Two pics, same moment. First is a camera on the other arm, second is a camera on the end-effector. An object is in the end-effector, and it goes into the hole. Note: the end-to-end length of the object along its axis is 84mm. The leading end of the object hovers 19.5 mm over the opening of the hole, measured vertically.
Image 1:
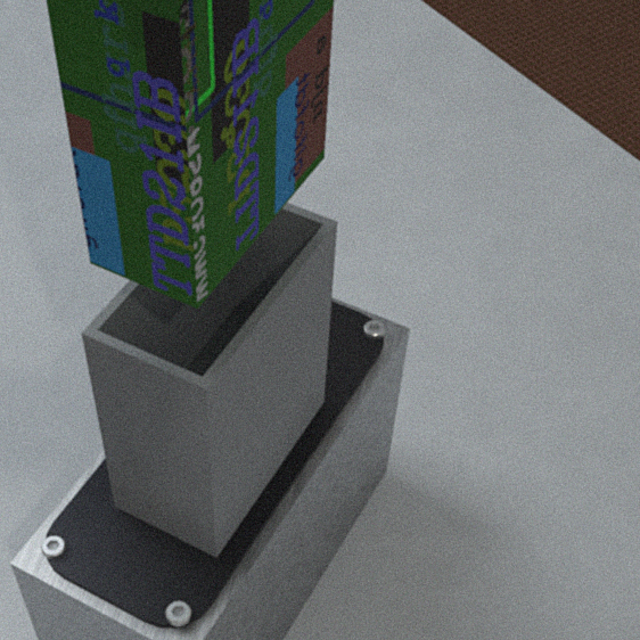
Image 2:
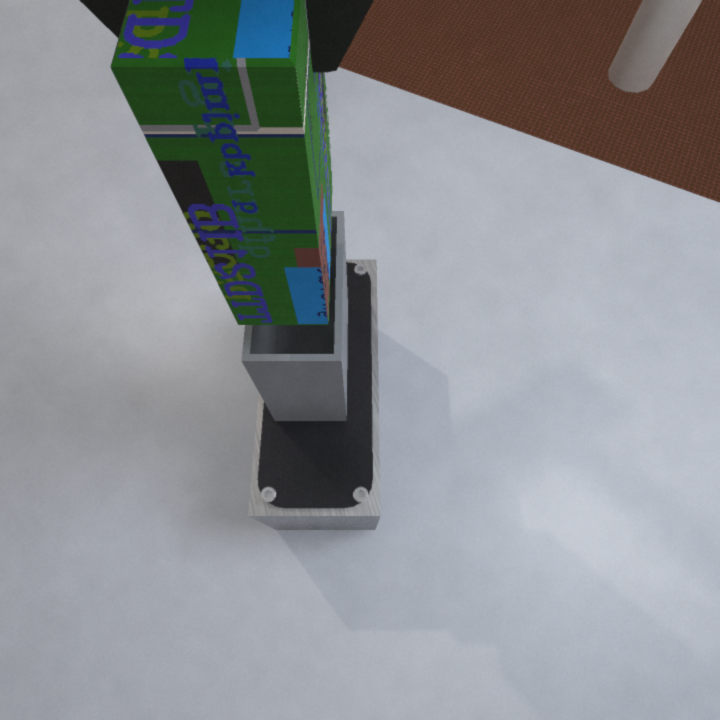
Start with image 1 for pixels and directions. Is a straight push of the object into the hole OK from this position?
Yes. It's lined up and straight, so slide it straight in.
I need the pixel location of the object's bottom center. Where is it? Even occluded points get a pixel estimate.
[212, 211]
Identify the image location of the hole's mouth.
[215, 274]
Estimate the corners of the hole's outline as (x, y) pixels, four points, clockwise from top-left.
[225, 187], [323, 224], [202, 376], [97, 330]
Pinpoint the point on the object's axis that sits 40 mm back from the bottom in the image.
[205, 51]
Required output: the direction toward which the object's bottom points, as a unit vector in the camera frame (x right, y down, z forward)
[0.01, 0.60, 0.80]
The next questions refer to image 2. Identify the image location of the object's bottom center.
[289, 248]
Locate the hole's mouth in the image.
[296, 280]
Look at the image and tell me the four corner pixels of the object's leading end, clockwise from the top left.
[256, 182], [330, 182], [326, 323], [241, 323]
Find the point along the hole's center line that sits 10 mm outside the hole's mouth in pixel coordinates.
[292, 264]
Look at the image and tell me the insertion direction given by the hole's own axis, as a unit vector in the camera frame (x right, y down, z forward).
[0.00, 0.39, 0.92]
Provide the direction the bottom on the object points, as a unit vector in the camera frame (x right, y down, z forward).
[0.00, 0.39, 0.92]
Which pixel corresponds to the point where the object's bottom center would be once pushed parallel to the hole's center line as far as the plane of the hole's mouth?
[296, 281]
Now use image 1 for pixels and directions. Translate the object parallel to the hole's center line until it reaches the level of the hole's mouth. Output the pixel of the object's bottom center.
[215, 274]
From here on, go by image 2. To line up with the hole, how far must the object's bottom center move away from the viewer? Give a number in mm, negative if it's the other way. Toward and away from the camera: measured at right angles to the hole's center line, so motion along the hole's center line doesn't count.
0
